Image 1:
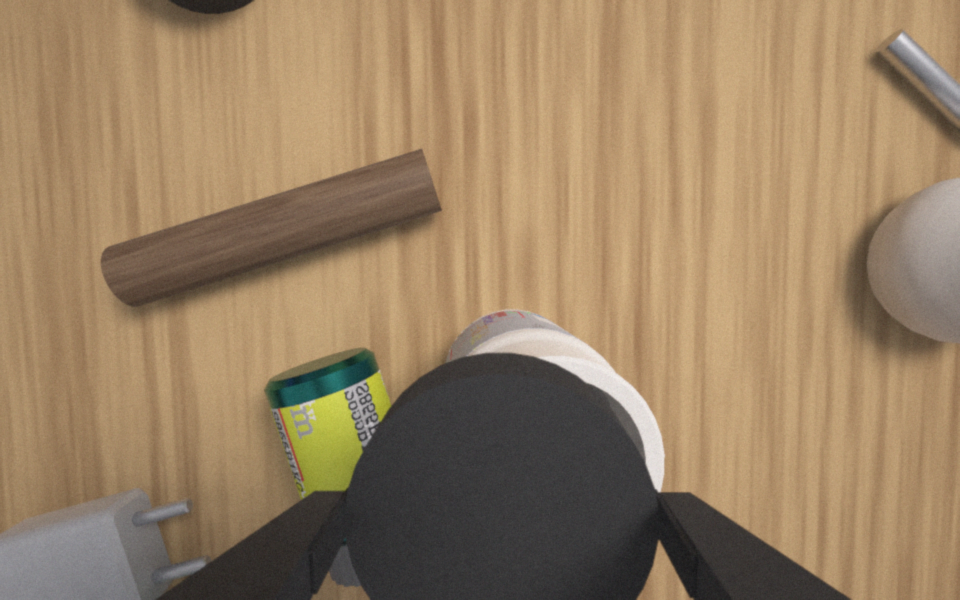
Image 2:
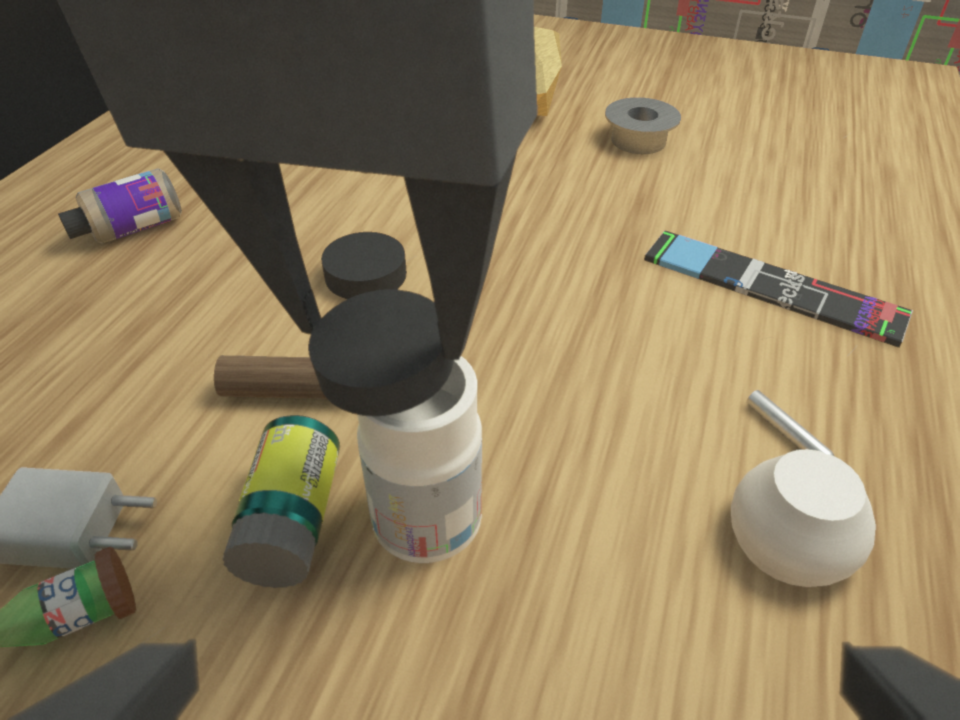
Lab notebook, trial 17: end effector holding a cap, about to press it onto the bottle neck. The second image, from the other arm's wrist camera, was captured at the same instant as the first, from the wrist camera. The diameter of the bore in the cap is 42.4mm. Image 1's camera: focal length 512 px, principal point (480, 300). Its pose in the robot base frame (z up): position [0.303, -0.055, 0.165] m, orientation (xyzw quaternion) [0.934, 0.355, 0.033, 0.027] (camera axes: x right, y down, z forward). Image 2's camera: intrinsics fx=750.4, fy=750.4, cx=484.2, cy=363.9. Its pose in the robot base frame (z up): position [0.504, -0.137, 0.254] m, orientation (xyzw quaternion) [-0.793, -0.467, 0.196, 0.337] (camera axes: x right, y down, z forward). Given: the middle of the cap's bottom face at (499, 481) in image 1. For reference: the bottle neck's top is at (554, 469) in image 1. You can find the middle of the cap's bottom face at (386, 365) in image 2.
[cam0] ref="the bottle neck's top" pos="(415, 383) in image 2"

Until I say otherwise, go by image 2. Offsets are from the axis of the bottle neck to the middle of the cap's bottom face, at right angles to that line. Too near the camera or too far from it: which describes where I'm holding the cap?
Too far from it.

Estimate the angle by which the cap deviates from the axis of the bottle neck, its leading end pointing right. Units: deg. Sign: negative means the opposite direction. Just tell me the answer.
5

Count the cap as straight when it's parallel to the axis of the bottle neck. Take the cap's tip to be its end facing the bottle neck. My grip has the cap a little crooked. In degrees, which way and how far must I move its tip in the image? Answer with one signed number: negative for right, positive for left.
5°

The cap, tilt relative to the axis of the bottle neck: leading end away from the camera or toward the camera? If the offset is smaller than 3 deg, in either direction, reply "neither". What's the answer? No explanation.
neither

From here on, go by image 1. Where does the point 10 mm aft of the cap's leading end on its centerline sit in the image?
(500, 513)

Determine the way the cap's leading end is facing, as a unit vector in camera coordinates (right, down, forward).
[0.03, -0.13, 0.99]

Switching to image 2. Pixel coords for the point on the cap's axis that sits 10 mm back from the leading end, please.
(380, 343)

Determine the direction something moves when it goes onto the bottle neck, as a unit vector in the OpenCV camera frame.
[0.00, 0.72, 0.70]

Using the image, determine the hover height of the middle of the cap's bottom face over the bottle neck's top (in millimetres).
5.1 mm

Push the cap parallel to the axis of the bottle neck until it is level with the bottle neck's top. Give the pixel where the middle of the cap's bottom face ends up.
(387, 376)

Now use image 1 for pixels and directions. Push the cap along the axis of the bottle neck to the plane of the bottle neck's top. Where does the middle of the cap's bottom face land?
(497, 469)

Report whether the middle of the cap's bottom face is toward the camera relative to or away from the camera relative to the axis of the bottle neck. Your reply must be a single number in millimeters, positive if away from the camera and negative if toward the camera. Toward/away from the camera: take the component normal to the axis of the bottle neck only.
-3.3

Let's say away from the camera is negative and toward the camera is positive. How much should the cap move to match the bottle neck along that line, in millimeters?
-3.3 mm

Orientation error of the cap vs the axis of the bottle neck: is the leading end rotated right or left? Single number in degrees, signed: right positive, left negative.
5

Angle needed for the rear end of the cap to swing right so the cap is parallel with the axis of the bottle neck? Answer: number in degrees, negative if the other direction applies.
5
